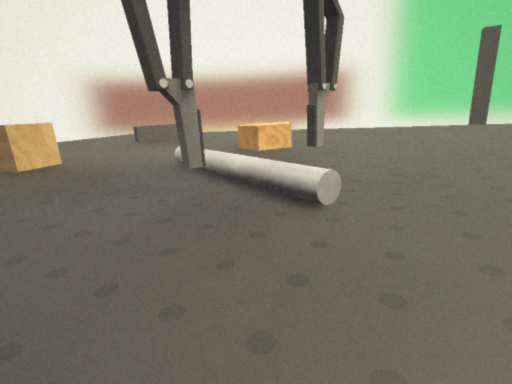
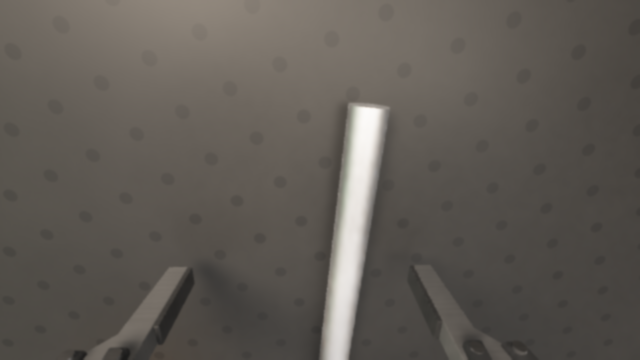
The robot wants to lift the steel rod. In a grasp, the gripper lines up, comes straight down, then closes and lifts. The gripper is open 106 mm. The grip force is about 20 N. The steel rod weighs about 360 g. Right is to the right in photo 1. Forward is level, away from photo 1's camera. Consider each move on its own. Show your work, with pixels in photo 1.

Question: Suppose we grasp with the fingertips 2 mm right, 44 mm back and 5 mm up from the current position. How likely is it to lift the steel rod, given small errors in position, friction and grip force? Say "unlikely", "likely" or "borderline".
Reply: Open fingertips: (190, 169) and (325, 145)
Their height above the table: 20 mm
Way in: clear.
Between the pads: nothing. They close 3 mm short of it.
Answer: unlikely

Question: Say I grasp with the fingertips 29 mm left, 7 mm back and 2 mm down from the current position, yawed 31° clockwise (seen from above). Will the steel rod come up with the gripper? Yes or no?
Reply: Open fingertips: (151, 166) and (295, 155)
Their height above the table: 13 mm
Way in: clear.
The fingers overlap it by 5 mm from their tips.
They meet a corner or a slope.
That's too steep for friction to hold.
Answer: No

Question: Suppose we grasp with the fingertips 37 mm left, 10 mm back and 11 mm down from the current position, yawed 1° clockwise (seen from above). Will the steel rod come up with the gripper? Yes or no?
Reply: Open fingertips: (141, 188) and (270, 163)
Their height above the table: 4 mm
Way in: clear.
The fingers overlap it by 14 mm from their tips.
Width at the pads: 17 mm
Once gripped, the pads press on it head-on.
Weight: about 360 g
Center of mass: (229, 164), 1 mm horizontally from the middle of where it's gripped
The pads can hold that.
Answer: Yes
